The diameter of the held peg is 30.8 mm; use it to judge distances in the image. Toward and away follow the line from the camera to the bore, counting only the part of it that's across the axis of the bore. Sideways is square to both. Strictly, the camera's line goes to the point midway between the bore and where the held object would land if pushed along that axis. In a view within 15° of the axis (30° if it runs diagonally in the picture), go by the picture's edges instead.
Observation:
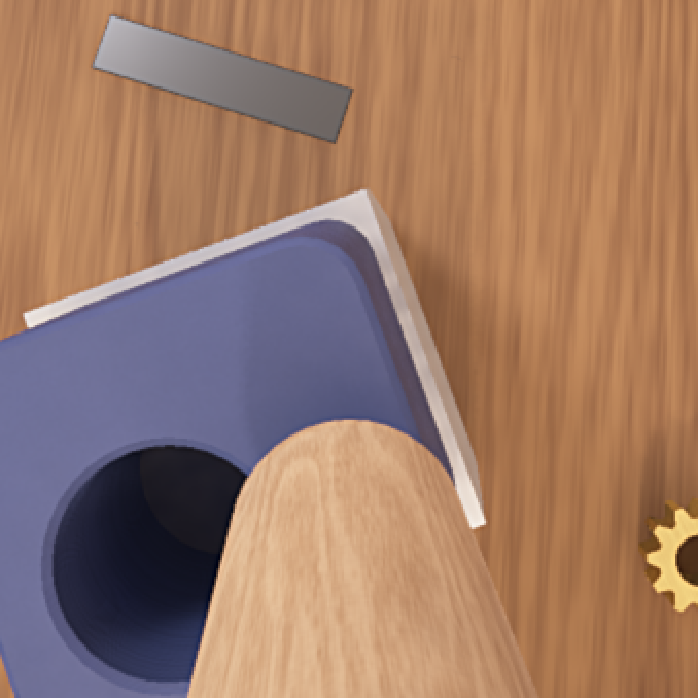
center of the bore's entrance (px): (167, 565)
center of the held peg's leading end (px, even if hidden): (348, 534)
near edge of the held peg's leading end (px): (385, 438)
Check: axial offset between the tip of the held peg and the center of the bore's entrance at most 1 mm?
no
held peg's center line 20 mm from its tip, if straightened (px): (341, 580)
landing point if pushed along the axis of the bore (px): (351, 516)
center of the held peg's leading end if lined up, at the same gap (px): (154, 586)
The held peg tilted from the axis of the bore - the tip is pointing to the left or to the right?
left
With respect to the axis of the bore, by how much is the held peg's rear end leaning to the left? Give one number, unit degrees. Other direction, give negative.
-3.4
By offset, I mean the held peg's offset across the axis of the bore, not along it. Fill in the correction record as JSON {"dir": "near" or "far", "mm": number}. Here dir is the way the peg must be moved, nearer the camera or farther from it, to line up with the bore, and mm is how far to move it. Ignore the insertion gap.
{"dir": "far", "mm": 15.5}
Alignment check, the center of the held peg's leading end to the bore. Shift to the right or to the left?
left
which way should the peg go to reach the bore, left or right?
left
